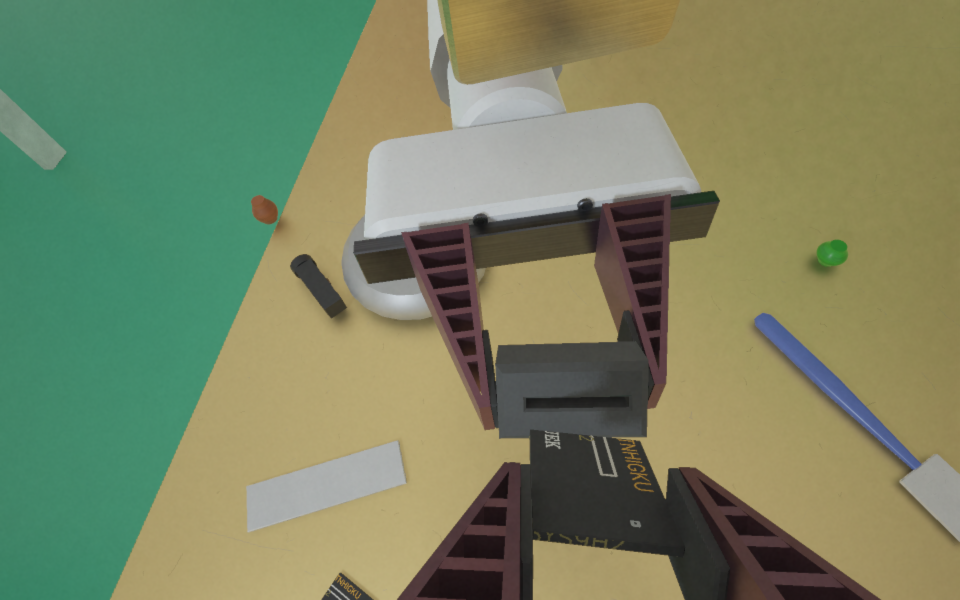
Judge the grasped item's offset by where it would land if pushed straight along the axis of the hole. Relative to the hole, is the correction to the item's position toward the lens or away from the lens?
Toward the lens
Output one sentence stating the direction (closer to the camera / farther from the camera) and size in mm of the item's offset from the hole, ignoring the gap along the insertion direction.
The item is 3 mm farther from the camera.
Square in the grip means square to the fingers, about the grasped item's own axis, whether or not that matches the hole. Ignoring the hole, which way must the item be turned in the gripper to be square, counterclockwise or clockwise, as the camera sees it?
It must be turned counterclockwise in the gripper.
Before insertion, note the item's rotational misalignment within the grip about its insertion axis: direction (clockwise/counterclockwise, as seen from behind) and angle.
Clockwise, 5°
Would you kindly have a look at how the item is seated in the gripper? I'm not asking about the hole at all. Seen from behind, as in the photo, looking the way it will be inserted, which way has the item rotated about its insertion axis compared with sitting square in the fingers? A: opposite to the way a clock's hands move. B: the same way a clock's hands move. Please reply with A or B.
B
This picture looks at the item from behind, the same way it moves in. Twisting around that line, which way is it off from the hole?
Clockwise.
